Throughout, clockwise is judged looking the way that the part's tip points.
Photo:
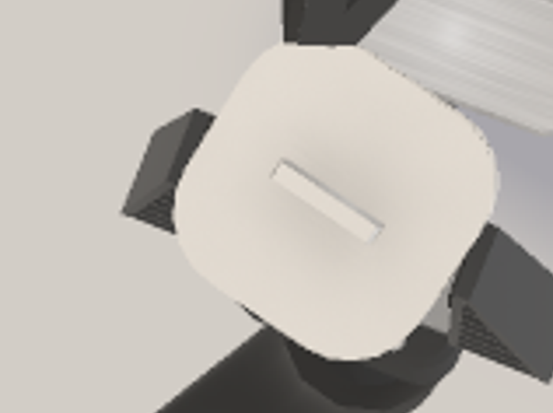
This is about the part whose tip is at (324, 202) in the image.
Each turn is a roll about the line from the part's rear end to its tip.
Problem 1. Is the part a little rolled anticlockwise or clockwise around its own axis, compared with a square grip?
Anticlockwise
